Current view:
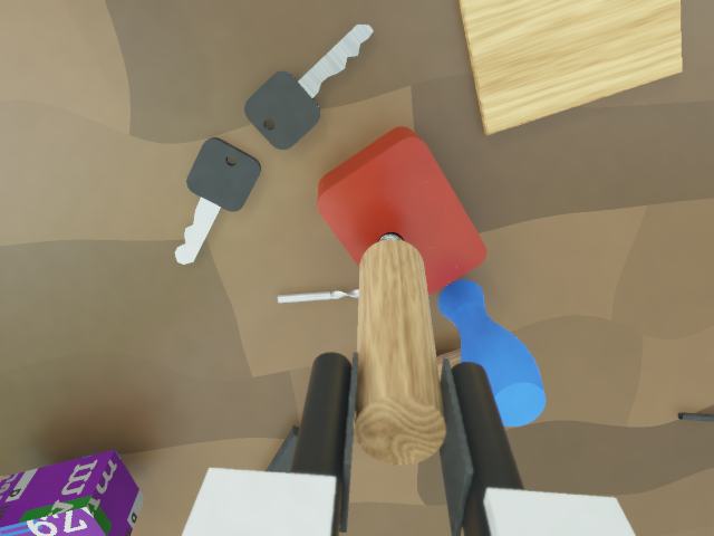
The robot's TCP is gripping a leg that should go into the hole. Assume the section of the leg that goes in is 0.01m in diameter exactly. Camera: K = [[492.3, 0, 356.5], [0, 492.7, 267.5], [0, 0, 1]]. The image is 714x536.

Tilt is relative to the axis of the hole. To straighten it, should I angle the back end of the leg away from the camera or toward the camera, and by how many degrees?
Away from the camera, 2 degrees
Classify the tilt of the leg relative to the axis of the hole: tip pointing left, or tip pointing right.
right
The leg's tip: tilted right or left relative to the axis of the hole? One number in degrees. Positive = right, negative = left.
+6
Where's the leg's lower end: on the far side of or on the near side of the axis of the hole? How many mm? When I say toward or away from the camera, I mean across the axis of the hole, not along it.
near side, 0.1 mm
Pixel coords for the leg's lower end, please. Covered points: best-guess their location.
(390, 246)
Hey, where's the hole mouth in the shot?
(390, 245)
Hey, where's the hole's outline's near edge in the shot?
(386, 232)
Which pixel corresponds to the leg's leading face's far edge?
(394, 257)
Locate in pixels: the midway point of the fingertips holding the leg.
(397, 385)
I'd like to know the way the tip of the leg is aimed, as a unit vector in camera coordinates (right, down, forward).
[0.04, -0.41, 0.91]
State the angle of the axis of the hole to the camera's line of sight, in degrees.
23 degrees
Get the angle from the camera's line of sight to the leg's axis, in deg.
22 degrees
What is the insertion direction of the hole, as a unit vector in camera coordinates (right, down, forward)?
[-0.07, -0.42, 0.91]
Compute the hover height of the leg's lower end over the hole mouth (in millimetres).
0.6 mm
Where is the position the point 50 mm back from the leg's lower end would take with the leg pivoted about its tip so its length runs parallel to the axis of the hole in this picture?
(414, 314)
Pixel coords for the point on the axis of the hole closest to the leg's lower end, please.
(391, 246)
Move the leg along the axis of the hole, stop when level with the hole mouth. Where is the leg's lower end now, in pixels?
(390, 245)
